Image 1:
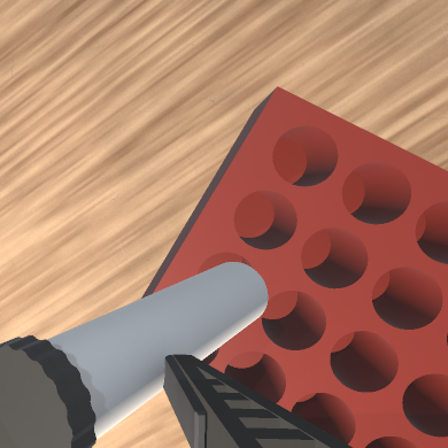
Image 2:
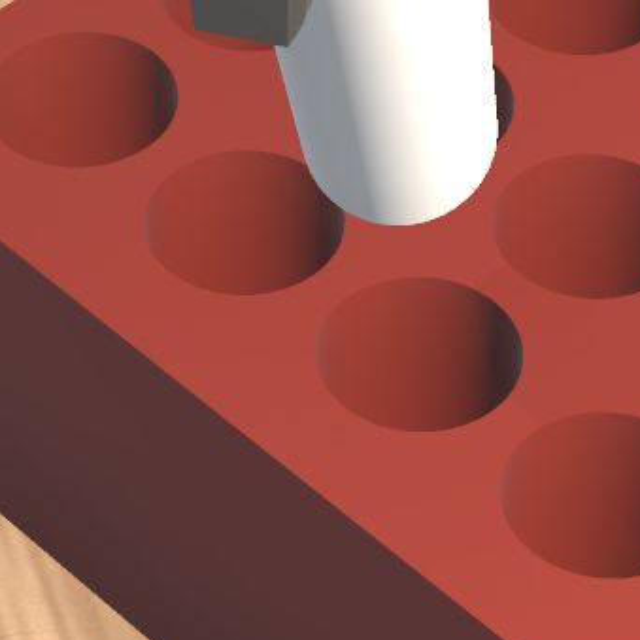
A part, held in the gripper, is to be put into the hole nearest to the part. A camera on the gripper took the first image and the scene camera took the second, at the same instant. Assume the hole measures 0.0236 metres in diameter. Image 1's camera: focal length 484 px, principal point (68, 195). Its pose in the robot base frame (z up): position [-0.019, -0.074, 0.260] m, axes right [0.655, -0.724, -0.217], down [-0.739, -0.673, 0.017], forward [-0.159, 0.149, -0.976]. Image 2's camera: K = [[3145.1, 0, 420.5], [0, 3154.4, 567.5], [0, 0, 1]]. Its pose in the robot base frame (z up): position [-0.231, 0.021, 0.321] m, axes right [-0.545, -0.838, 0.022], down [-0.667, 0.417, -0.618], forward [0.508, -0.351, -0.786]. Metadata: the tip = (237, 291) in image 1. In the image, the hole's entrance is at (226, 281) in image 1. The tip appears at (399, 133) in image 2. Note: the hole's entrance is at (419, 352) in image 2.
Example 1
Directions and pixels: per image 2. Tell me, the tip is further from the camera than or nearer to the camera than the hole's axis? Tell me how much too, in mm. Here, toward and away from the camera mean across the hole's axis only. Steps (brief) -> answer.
Tip at (399, 133), hole at (419, 352)
Gap along the axis ≈ 33.1 mm
Pushed straight in, it lands at (394, 346)
Its miss has a component of 5.6 px further from the camera
Scale that way ≈ 6.58 px/mm
Offset = 5.6 / 6.58 = 0.9 mm
So: Further, 0.9 mm
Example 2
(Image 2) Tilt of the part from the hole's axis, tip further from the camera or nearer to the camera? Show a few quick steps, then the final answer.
If it were straight, the part would be seen about 46° from end-on
It's seen about 19° from end-on
Its tail end leans 46 - 19 = 27° nearer to the camera, so its tip points further from the camera
So: Further
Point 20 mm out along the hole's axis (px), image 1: (232, 292)
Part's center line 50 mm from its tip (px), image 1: (164, 333)
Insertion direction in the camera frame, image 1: [0.22, -0.02, 0.98]
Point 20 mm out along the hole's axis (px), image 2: (423, 228)
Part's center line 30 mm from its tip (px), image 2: (382, 32)
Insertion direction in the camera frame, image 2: [-0.02, 0.62, 0.79]
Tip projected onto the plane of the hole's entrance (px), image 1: (227, 274)
